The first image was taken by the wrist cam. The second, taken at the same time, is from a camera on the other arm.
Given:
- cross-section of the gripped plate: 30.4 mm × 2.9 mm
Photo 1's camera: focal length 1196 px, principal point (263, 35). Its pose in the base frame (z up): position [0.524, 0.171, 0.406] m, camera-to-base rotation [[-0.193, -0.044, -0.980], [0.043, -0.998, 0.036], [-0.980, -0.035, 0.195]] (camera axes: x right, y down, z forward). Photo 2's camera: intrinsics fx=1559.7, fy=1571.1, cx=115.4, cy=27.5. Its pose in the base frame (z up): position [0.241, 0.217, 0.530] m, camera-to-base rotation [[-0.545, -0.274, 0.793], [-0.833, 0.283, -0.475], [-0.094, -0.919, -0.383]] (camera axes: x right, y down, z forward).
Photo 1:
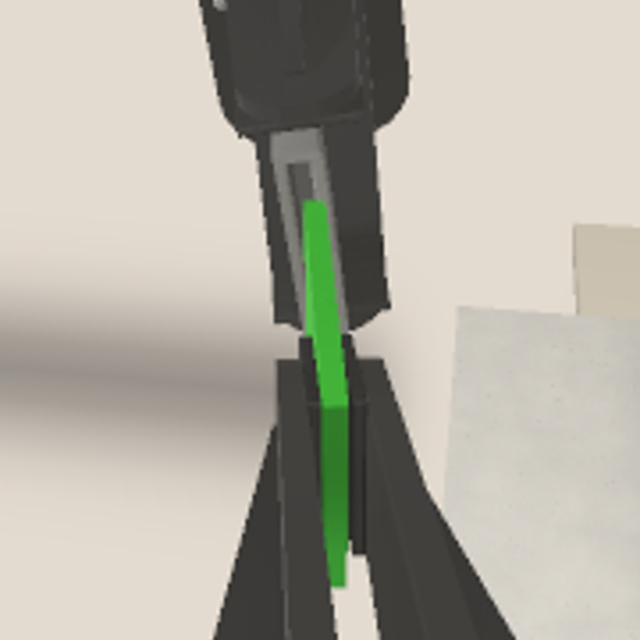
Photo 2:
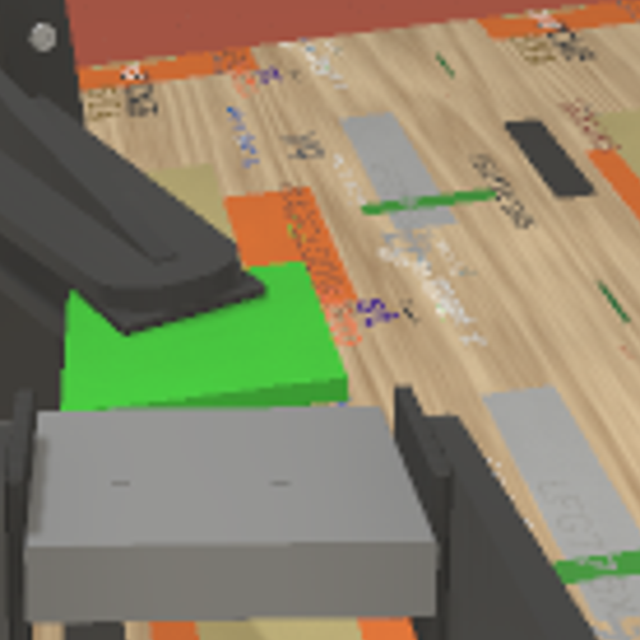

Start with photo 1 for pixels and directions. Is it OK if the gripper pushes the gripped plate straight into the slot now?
No. Roll the gripped plate 7° counterclockwise, as seen from its rear end. Then slide it straight in.
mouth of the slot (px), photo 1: (312, 249)
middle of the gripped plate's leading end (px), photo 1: (315, 286)
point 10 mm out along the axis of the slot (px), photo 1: (316, 295)
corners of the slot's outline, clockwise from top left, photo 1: (287, 166), (309, 163), (335, 326), (315, 328)
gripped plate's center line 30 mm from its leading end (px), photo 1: (331, 454)
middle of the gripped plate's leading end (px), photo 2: (205, 406)
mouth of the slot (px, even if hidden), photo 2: (210, 441)
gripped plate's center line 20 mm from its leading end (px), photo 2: (194, 335)
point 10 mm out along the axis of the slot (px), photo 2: (204, 399)
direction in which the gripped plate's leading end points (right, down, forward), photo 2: [0.01, 0.18, -0.98]
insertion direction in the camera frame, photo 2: [0.01, 0.18, -0.98]
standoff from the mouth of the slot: 8.1 mm
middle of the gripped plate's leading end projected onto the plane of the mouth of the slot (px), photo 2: (210, 440)
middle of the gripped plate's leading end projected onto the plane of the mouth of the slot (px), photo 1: (312, 249)
